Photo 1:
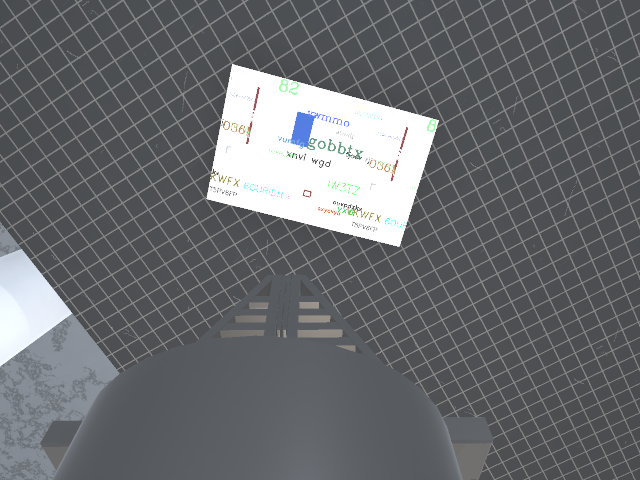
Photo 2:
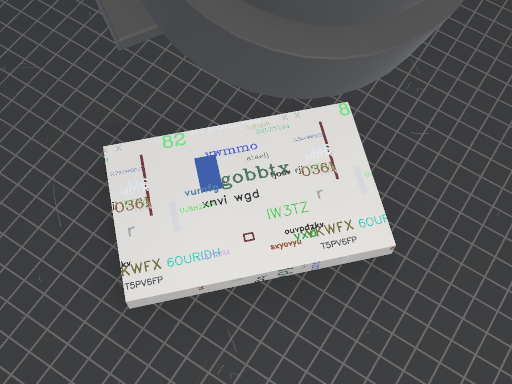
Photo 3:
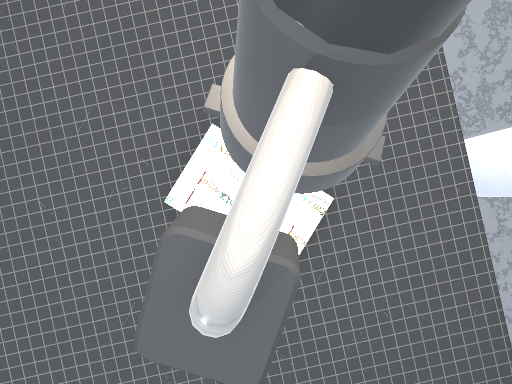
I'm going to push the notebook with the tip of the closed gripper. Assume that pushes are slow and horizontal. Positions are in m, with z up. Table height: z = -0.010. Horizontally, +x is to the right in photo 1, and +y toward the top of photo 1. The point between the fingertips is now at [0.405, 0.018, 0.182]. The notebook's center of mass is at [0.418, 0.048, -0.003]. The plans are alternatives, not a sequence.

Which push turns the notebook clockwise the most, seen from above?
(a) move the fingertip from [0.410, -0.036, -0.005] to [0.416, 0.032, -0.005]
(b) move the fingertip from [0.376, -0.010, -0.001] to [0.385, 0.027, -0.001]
(b)

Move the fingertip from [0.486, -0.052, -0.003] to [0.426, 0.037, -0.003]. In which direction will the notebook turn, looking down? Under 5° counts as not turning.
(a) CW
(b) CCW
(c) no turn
b

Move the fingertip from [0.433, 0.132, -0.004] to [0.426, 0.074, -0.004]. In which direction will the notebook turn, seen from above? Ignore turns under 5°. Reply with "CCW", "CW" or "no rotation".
no rotation

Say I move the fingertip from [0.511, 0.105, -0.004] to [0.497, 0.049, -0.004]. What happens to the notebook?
It slides, and turns clockwise by about 15° (seen from above).

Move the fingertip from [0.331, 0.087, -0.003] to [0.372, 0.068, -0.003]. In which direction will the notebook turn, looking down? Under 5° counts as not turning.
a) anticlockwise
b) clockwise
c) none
c

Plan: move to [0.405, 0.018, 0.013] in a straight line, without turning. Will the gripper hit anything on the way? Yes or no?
No

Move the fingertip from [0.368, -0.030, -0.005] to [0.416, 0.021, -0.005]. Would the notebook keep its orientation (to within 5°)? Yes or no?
No

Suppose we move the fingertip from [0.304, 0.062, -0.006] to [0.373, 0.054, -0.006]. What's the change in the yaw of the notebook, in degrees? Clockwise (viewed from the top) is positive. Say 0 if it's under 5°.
0
